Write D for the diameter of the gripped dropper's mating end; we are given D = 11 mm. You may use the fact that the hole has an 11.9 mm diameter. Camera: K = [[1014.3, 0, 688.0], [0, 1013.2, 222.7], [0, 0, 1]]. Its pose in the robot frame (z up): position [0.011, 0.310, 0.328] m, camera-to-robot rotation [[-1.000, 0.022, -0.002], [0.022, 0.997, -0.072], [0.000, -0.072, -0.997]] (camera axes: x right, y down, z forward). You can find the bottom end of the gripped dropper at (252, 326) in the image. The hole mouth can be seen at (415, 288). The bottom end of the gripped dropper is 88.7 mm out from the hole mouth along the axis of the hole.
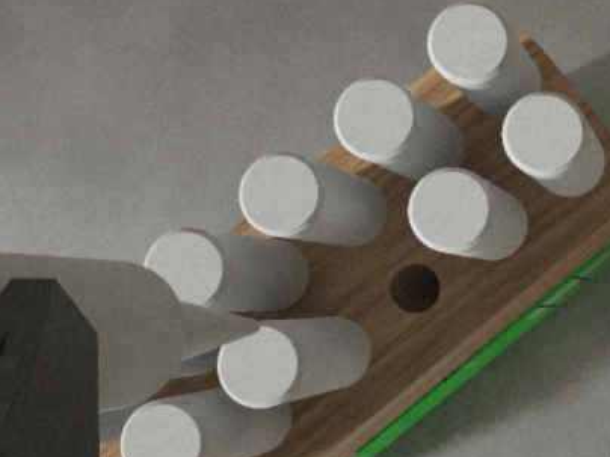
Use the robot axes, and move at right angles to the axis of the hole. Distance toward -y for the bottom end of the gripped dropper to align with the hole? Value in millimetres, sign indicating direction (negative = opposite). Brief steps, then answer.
Move toward the bottom of the picture ≈ -6.4 mm, along [0.00, 1.00, 0.00]
Move away from the viewer ≈ -0.4 mm, along [1.00, 0.00, 0.00]
y: -6.4 × 1.0 + -0.4 × 0.0 = -6.4 mm
Answer: 6.4
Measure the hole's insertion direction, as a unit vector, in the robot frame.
[0.00, 0.00, -1.00]
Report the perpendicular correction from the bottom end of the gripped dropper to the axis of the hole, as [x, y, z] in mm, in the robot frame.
[-0.4, -6.4, 0.0]
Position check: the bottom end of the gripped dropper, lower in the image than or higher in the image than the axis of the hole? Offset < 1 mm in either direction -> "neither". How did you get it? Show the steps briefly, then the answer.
Tip at (252, 326), hole at (415, 288)
Gap along the axis ≈ 88.7 mm
Pushed straight in, it lands at (413, 315)
Its miss has a component of 27.1 px toward the bottom of the picture
Scale that way ≈ 4.23 px/mm
Offset = 27.1 / 4.23 = 6.4 mm
Answer: lower
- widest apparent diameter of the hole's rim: 50 px
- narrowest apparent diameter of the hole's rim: 49 px
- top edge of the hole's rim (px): (415, 263)
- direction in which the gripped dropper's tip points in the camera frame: [0.01, 0.08, 1.00]
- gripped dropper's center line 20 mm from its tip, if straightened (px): (186, 331)
